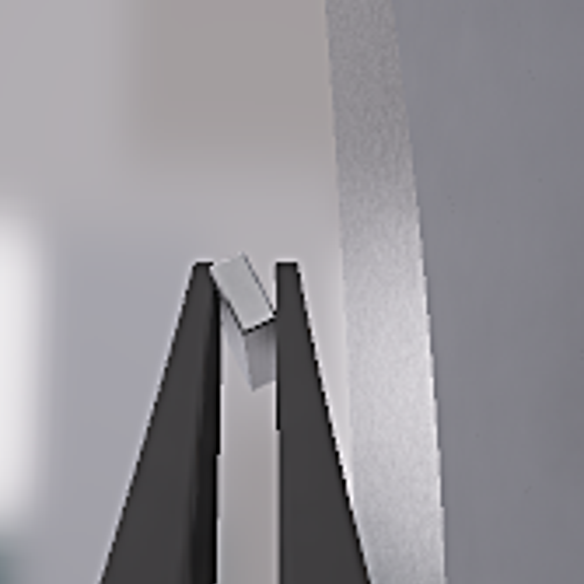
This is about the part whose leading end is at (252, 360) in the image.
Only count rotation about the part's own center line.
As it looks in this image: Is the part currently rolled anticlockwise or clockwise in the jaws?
Anticlockwise

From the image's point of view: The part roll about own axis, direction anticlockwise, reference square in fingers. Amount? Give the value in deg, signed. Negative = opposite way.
26

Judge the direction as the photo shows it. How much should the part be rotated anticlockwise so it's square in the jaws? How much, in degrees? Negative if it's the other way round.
-26
